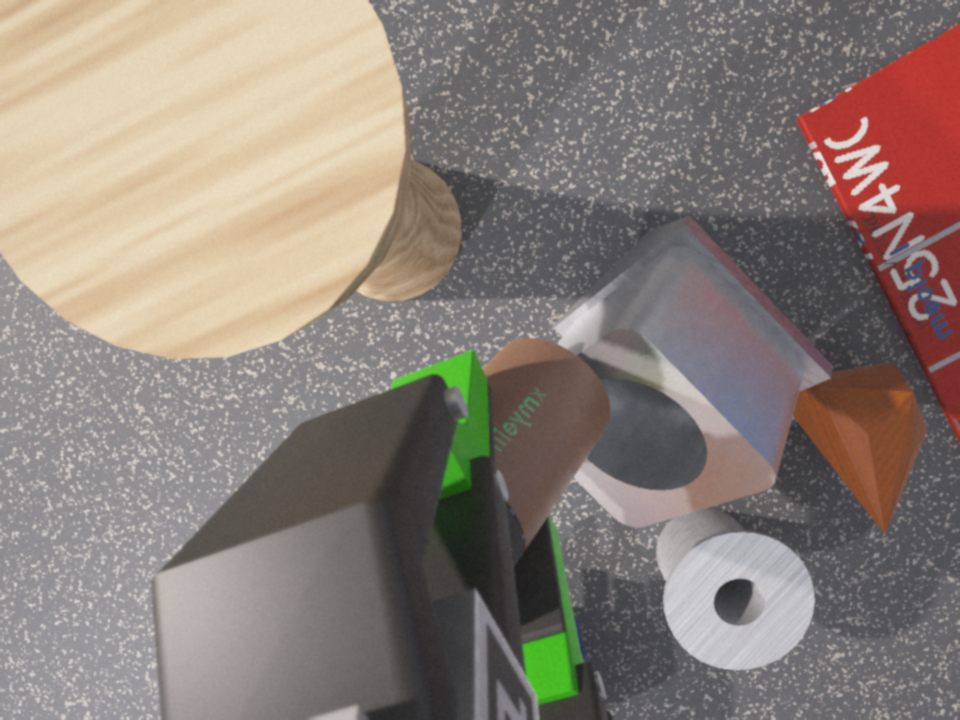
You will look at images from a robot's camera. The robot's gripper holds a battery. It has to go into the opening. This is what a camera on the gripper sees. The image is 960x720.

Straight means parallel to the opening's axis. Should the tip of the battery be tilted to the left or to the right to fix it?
The tip should be tilted to the left.

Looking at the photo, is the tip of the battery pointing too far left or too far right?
It's pointing too far right.

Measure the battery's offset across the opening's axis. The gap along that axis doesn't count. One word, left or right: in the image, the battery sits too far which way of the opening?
left

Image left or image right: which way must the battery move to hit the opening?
Image right

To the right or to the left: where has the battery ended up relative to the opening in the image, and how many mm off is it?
To the left, 22.8 mm
